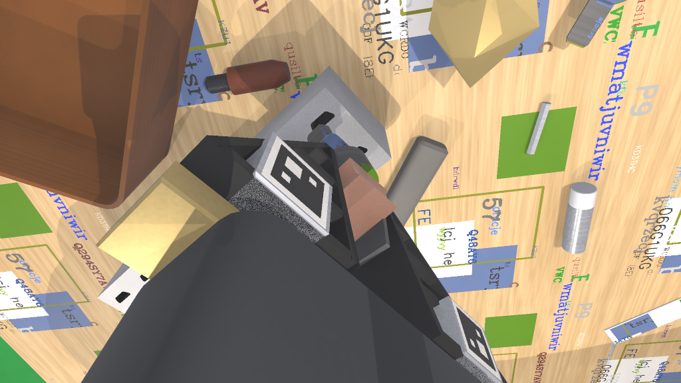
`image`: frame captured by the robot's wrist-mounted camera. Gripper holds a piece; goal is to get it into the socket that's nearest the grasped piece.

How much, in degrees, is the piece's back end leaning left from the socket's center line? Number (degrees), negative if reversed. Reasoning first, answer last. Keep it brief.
Tip at x=315, y=131
50 mm back along its center line: x=344, y=193
If it were straight, that would be at x=304, y=189
The difference has a component of 40.3 px right
At about 2.93 px/mm, that's 40.3 / 2.93 = 13.8 mm
Its back end leans asin(13.8 / 50) = 16° that way, so its tip points left
=> -16
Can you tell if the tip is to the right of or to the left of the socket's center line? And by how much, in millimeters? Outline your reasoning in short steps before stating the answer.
Tip at x=315, y=131, socket at x=321, y=121
Gap along the axis ≈ 11.6 mm
Pushed straight in, it lands at x=317, y=122
Its miss has a component of 3.7 px left
Scale that way ≈ 2.09 px/mm
Offset = 3.7 / 2.09 = 1.8 mm
=> left, 1.8 mm
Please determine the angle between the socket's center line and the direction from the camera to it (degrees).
21 deg
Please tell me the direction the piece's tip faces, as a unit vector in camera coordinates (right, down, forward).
[-0.25, -0.56, 0.79]
